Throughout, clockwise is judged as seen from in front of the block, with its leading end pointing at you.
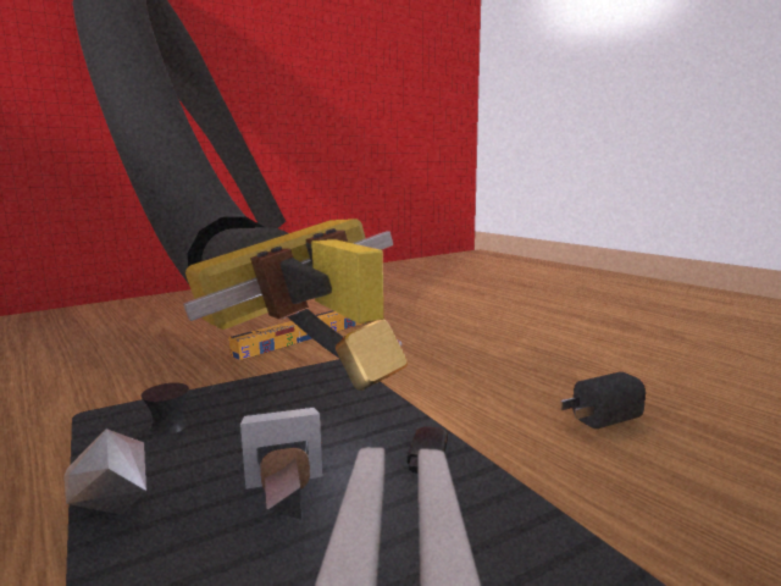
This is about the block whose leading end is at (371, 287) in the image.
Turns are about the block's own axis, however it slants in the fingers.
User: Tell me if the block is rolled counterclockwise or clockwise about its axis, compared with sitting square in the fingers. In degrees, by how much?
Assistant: 12° clockwise

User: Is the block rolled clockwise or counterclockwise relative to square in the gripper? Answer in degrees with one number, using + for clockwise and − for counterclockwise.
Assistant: 12
